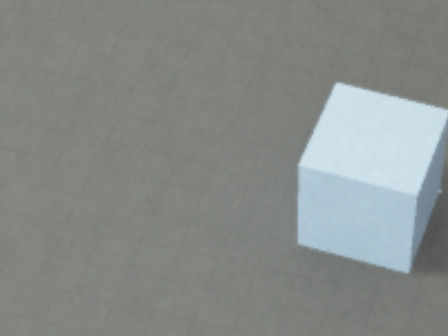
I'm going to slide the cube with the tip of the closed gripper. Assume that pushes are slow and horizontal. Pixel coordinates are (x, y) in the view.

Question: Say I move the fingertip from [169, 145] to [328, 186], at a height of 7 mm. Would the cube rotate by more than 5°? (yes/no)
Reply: no
